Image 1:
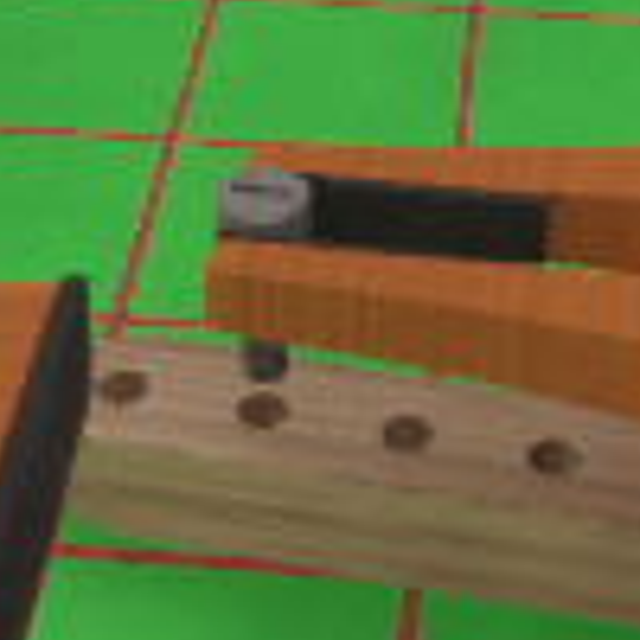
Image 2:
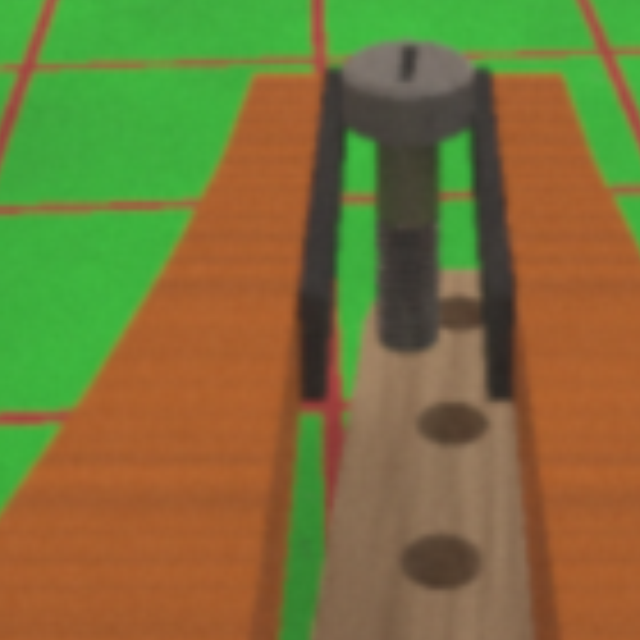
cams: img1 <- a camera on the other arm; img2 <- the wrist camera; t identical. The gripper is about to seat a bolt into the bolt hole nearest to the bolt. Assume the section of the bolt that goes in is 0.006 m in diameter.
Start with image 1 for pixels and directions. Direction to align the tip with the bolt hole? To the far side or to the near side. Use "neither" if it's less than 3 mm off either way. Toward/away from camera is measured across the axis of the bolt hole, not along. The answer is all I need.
Far side
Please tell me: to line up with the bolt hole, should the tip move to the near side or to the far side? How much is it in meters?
Far side, 0.004 m
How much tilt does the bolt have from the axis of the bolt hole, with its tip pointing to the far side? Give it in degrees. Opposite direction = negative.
0
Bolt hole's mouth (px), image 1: x=262, y=410
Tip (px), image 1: x=264, y=370
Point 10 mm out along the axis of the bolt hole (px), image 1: x=261, y=350
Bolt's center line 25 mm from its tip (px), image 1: x=261, y=208
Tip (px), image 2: x=408, y=337
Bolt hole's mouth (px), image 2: x=451, y=423
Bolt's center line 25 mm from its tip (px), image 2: x=407, y=91
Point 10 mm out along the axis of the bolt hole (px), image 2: x=452, y=333
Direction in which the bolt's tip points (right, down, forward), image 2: [0.00, 0.94, 0.35]
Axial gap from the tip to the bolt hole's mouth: 0.010 m
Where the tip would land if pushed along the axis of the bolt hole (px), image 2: x=408, y=431
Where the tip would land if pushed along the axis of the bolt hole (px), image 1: x=266, y=432
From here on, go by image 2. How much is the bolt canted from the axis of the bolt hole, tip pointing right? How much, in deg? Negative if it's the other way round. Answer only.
0
